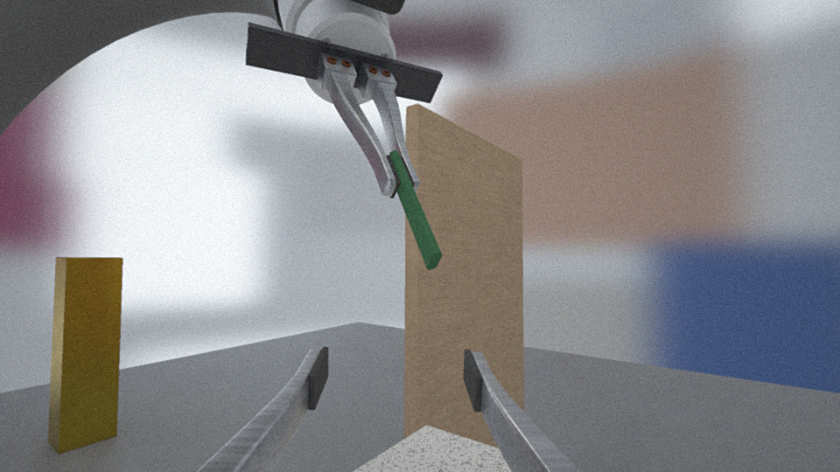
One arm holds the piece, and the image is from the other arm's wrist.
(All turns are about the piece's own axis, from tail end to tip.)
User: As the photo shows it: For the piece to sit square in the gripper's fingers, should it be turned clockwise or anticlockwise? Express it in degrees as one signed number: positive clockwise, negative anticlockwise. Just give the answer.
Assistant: 7
